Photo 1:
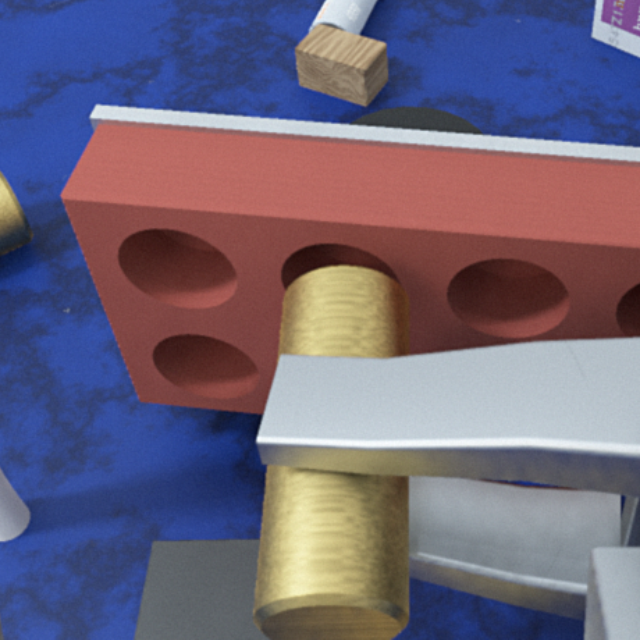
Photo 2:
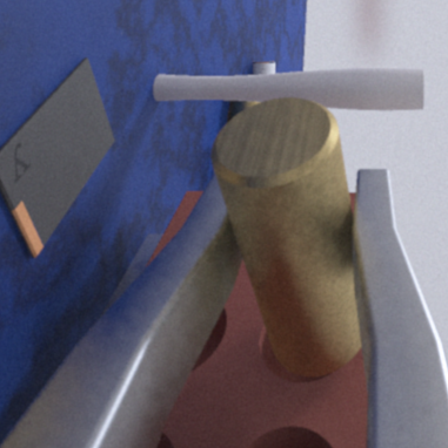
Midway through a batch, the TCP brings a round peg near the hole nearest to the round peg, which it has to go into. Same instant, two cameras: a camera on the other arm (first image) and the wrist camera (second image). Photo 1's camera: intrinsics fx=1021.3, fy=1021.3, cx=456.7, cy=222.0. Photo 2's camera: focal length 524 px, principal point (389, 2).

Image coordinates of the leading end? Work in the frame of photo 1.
(347, 298)

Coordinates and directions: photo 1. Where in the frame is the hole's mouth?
(341, 284)

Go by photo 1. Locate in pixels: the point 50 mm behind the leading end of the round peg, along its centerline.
(338, 485)

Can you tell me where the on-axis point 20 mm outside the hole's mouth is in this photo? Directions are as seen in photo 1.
(325, 346)

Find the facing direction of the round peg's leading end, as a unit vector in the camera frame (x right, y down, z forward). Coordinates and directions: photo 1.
[-0.03, -0.77, 0.63]

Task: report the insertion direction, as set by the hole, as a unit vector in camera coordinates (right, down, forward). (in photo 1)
[0.11, -0.72, 0.69]

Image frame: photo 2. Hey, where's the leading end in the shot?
(320, 325)

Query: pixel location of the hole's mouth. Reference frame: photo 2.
(308, 333)

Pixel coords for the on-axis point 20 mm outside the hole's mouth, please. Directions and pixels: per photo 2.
(305, 288)

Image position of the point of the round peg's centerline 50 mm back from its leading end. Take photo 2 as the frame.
(294, 218)

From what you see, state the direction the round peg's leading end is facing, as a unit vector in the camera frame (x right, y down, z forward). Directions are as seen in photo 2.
[0.08, 0.88, 0.47]

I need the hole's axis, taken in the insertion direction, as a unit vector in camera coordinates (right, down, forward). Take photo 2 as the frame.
[0.00, 0.94, 0.35]

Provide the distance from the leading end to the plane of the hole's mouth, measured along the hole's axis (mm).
8 mm

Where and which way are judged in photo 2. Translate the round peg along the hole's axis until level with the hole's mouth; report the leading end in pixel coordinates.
(321, 344)

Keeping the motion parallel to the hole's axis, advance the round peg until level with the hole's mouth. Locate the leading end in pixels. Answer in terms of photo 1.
(353, 273)

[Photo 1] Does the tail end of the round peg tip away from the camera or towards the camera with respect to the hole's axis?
Away

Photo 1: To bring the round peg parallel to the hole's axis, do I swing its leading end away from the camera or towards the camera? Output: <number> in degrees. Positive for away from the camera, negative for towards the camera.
3

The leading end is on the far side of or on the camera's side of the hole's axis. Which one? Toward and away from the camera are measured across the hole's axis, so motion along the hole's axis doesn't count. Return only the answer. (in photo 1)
Camera's side

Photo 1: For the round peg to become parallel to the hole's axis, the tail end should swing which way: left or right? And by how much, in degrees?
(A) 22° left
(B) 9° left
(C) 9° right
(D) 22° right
B

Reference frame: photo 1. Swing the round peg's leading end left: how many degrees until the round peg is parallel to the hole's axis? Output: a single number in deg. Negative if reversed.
-9

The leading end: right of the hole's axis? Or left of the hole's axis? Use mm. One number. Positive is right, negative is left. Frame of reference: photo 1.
2

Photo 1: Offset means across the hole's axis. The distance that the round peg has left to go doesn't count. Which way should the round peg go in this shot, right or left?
It should go left.

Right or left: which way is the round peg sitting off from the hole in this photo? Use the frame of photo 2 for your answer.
right

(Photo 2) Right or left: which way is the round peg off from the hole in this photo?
It's off to the right.
